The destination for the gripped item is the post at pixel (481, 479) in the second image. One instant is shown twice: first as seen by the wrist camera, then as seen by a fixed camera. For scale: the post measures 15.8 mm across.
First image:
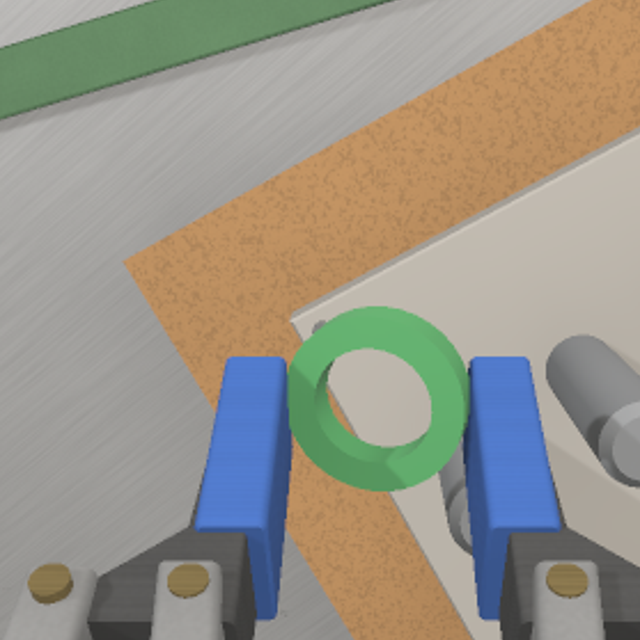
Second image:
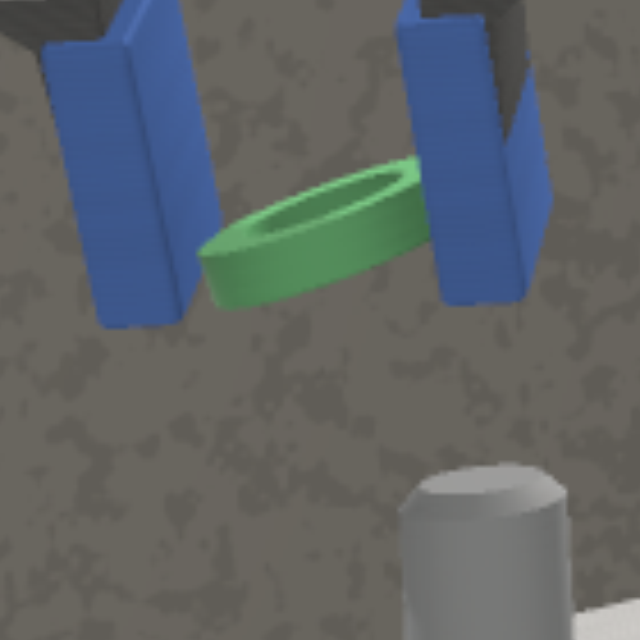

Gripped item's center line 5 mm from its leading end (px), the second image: [326, 212]
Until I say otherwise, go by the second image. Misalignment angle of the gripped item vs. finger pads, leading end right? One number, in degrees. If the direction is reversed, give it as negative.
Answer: 14.7
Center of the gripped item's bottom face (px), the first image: [382, 392]
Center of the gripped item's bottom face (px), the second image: [342, 258]
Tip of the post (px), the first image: [494, 523]
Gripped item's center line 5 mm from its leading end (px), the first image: [374, 404]
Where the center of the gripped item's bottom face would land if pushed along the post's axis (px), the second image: [351, 426]
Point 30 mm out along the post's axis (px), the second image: [464, 163]
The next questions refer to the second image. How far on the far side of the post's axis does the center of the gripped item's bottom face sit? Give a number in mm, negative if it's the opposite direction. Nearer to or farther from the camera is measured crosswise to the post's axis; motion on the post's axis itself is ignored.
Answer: 32.1
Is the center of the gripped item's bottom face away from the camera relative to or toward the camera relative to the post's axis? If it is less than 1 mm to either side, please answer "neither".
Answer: Away
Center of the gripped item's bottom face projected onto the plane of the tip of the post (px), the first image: [381, 365]
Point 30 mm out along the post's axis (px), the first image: [519, 605]
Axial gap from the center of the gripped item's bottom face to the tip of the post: 17.3 mm
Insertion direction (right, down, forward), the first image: [-0.01, -0.29, 0.96]
